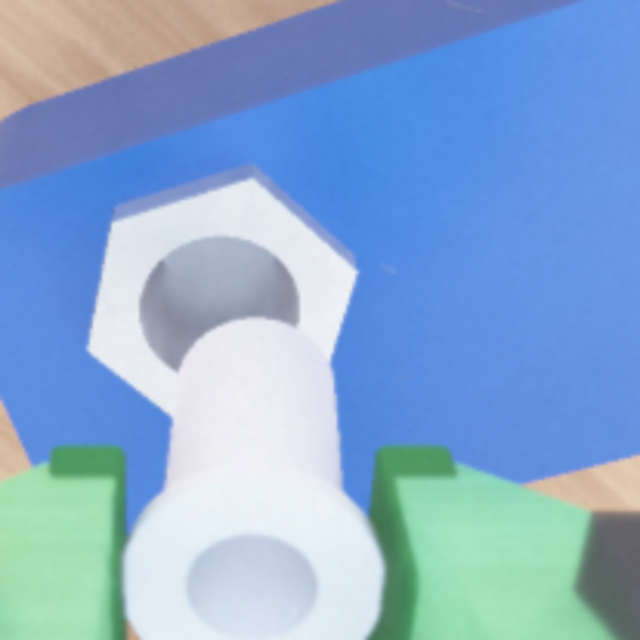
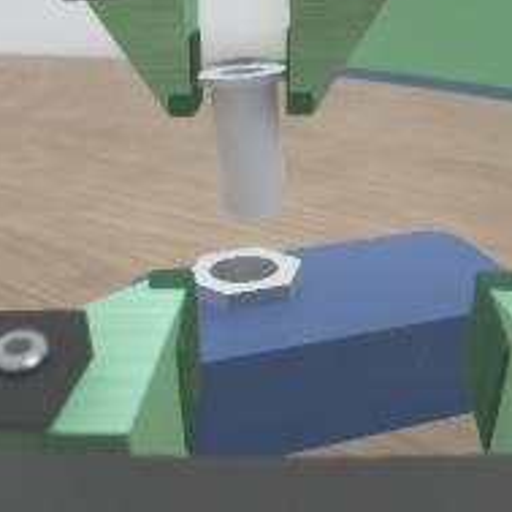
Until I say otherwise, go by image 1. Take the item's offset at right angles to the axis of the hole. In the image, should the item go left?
Yes
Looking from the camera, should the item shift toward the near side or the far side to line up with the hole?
Near side
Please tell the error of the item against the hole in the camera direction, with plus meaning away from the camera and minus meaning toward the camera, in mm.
+0.6 mm
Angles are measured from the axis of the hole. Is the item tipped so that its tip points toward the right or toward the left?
Its tip points toward the right.
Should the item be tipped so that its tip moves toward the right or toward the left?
Its tip should move toward the left.
